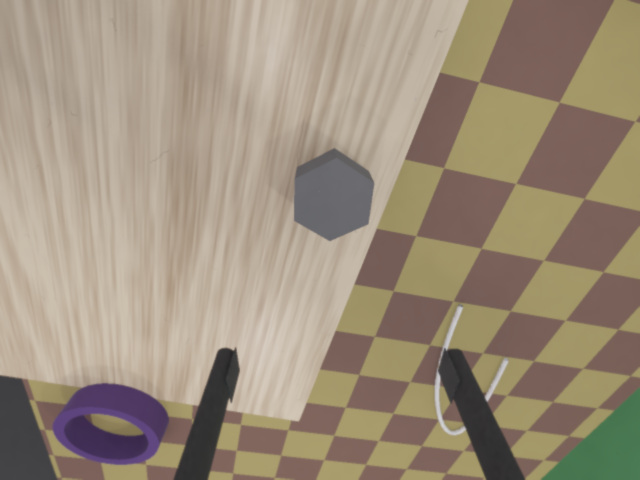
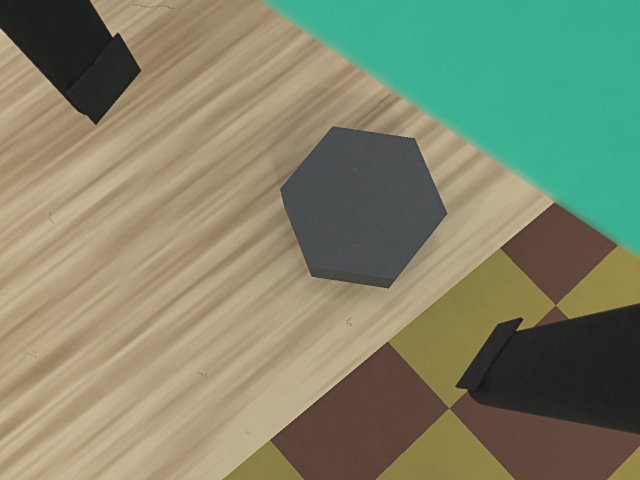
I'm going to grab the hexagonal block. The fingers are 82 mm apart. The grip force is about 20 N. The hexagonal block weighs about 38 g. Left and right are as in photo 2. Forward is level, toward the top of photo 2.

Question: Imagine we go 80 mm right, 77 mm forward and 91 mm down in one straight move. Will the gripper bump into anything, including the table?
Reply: No
